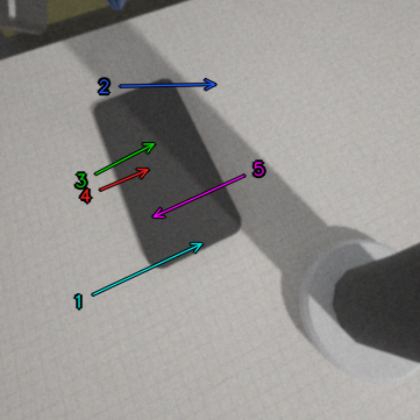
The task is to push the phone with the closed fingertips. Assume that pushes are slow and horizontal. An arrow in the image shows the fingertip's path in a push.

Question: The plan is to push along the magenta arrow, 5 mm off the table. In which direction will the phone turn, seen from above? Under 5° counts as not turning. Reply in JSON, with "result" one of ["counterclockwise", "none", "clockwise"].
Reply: {"result": "clockwise"}
